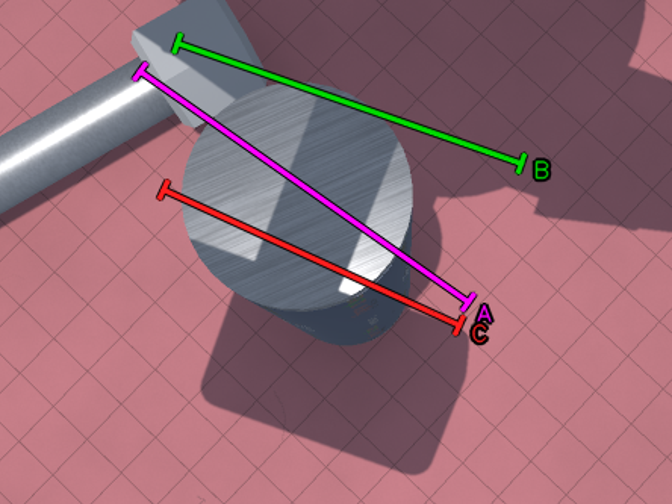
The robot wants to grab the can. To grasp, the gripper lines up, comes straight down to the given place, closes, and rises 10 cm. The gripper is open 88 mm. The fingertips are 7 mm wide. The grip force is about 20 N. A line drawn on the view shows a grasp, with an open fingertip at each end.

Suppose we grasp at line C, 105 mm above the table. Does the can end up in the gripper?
Yes
